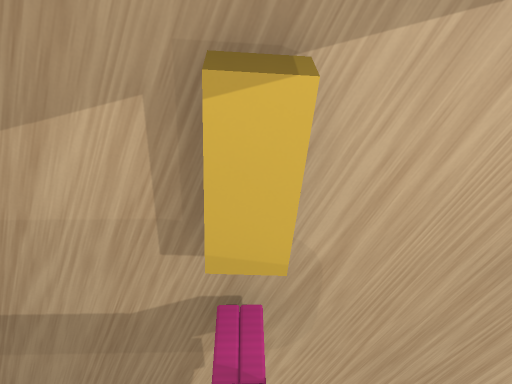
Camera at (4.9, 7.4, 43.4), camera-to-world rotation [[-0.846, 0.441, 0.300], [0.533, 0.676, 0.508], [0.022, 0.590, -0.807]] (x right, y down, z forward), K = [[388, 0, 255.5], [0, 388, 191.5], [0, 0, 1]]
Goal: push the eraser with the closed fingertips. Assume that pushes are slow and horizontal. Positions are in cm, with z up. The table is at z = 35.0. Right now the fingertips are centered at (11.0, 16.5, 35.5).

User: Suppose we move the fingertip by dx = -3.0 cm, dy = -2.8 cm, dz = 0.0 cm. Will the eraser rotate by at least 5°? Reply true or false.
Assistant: true

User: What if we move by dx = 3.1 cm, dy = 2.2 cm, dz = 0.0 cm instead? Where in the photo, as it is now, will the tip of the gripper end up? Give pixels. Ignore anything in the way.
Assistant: (204, 377)

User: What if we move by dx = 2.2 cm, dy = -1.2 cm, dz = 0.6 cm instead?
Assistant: (163, 340)
